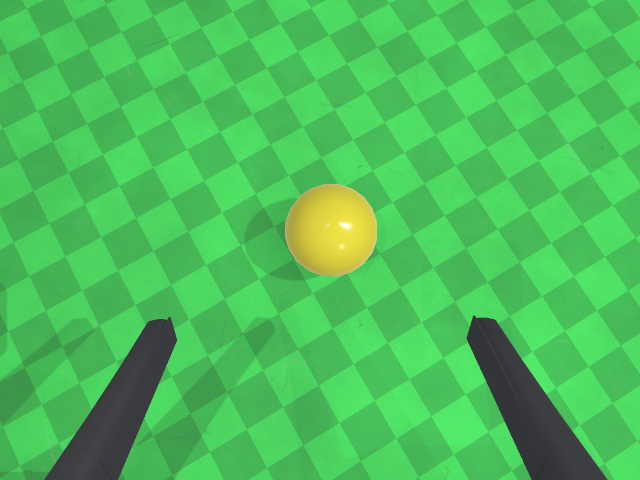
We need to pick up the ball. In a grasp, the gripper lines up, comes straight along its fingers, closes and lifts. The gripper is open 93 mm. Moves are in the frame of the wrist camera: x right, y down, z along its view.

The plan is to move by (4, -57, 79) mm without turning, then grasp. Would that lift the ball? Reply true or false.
false

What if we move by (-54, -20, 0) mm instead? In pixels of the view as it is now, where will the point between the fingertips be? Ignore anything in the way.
(151, 264)

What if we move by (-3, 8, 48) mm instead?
(314, 319)
